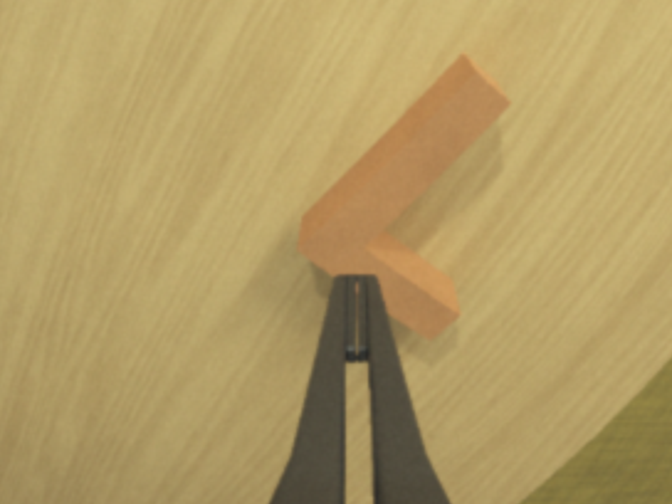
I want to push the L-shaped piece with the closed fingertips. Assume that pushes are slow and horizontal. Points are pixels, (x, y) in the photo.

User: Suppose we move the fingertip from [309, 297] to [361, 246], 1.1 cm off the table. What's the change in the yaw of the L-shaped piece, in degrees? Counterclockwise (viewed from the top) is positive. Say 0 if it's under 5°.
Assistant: 0
